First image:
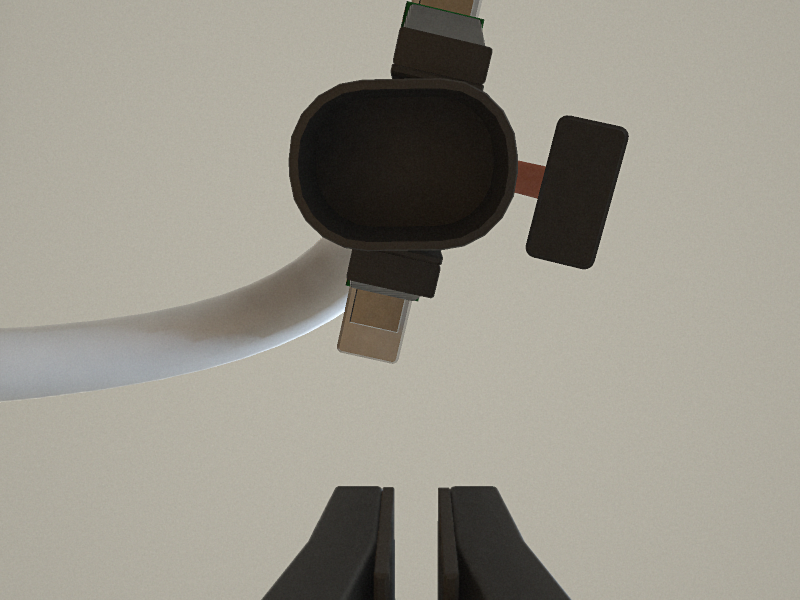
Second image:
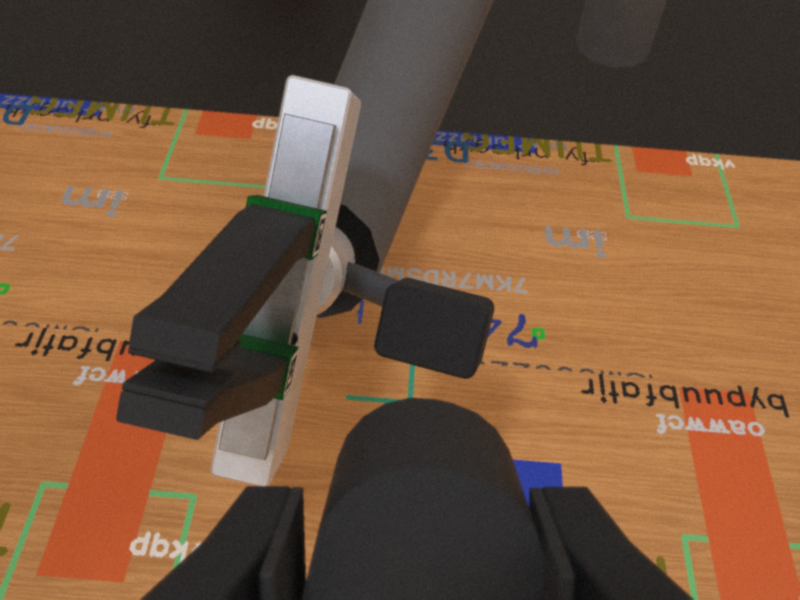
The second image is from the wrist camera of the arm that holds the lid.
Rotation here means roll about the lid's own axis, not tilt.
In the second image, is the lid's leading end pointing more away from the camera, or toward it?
Away
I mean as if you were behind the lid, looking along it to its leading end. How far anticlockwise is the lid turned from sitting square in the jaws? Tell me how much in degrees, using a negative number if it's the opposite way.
-14
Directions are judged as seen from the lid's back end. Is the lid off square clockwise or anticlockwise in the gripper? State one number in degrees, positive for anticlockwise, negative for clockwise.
-14
